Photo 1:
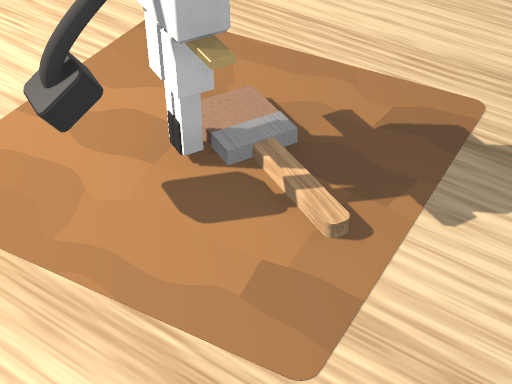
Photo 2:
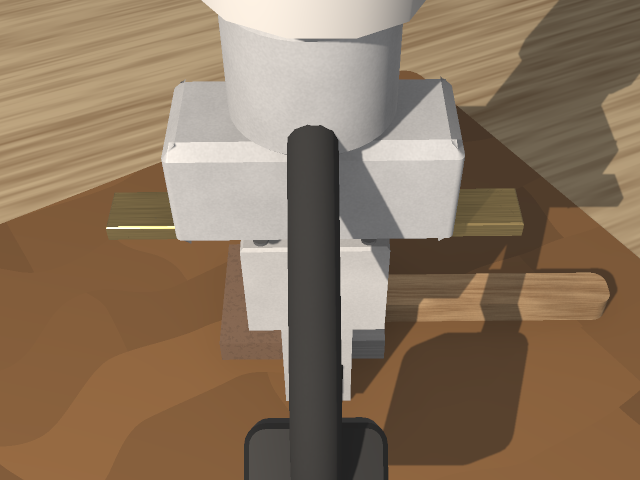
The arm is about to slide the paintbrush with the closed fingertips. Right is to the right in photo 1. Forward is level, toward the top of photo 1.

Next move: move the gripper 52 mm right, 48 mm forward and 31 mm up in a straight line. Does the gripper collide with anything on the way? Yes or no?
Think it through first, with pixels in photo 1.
Path of the gripper's tip: (186, 145) to (256, 73)
Height above the table: 7 mm to 38 mm
After 12 mm, a finger hits the paintbrush at (211, 132).
Answer: Yes
